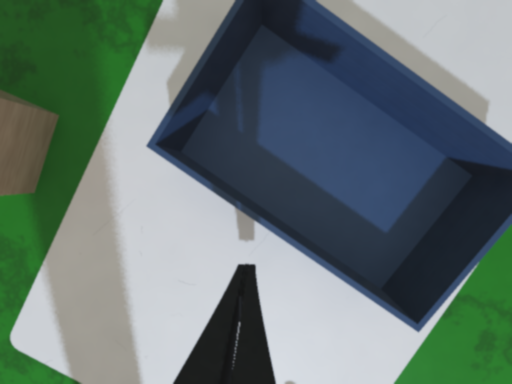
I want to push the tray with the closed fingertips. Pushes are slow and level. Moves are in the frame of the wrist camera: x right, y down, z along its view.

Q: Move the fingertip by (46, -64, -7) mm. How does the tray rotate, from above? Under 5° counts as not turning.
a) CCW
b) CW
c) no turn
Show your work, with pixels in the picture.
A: The push goes from (246, 273) to (312, 186).
In the picture, it goes mostly up.
The center of mass is at (328, 162).
The push's line passes through the center of mass.
Pushing up, through the center of mass, slides it with almost no turn.
Answer: c
